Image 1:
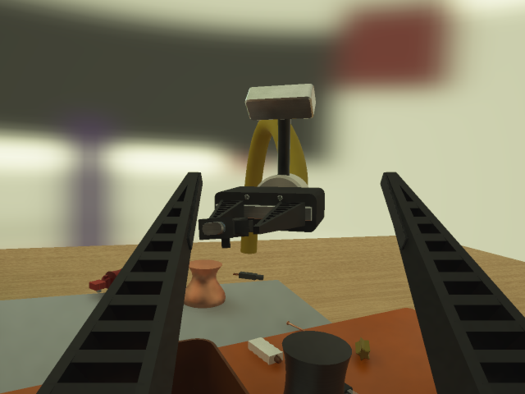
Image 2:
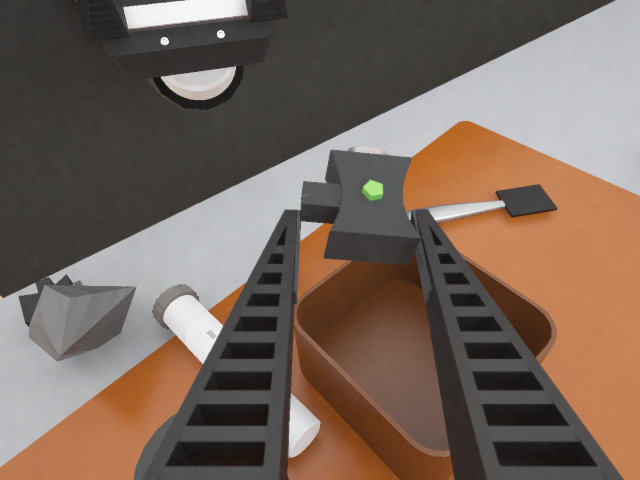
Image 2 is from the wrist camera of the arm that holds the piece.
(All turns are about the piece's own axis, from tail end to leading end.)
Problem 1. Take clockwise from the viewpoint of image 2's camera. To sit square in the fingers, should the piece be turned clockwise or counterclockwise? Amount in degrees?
7° counterclockwise

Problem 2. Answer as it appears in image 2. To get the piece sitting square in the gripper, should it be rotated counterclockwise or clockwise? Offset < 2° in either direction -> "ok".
counterclockwise

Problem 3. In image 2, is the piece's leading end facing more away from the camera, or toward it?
away

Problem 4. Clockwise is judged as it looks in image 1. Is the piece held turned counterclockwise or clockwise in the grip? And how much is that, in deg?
7° counterclockwise
